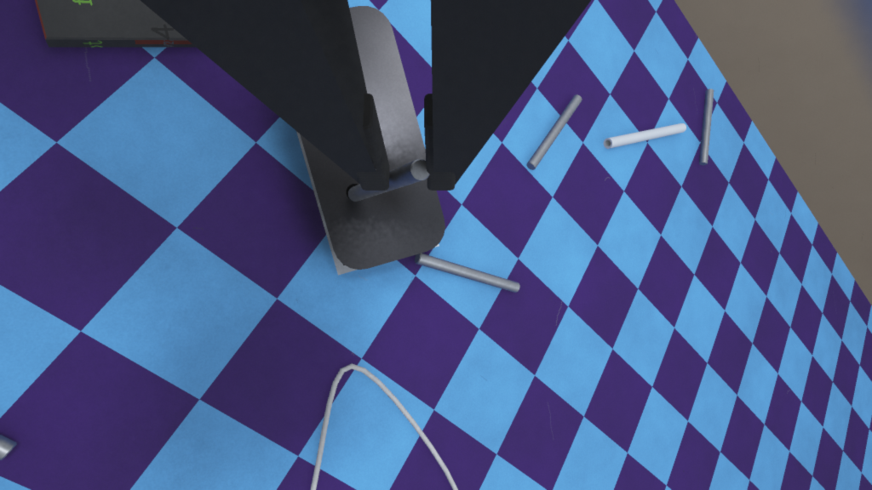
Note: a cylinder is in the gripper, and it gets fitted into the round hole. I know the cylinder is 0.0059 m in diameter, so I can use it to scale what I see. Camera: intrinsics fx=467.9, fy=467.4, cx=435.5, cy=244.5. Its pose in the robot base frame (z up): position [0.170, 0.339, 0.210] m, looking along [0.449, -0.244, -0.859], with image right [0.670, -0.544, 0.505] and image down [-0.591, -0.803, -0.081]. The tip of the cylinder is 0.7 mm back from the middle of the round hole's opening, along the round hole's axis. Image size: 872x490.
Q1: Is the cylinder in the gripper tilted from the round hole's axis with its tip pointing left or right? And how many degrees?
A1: left, 13°
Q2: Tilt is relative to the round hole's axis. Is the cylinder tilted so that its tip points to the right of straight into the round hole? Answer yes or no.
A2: no
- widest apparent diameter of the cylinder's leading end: 15 px
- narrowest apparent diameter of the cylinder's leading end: 14 px
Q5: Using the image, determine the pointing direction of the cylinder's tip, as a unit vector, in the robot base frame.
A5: [0.11, 0.01, -0.99]
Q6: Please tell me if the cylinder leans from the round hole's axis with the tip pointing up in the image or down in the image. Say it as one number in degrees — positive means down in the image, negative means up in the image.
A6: 1
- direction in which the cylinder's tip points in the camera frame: [-0.43, 0.01, 0.90]
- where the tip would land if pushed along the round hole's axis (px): [355, 194]
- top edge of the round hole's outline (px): [354, 183]
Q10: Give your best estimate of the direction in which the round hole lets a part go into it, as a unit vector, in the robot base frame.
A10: [0.30, -0.12, -0.95]
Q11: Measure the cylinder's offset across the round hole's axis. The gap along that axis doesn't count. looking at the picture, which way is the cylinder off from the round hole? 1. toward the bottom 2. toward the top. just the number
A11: 1
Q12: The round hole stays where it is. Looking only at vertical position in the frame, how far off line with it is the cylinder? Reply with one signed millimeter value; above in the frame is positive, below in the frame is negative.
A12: -0.9 mm
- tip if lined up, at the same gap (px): [354, 192]
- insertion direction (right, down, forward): [-0.21, -0.01, 0.98]
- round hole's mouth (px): [354, 192]
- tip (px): [355, 194]
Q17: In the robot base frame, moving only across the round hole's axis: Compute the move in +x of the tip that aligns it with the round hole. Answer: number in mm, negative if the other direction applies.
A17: 0.5
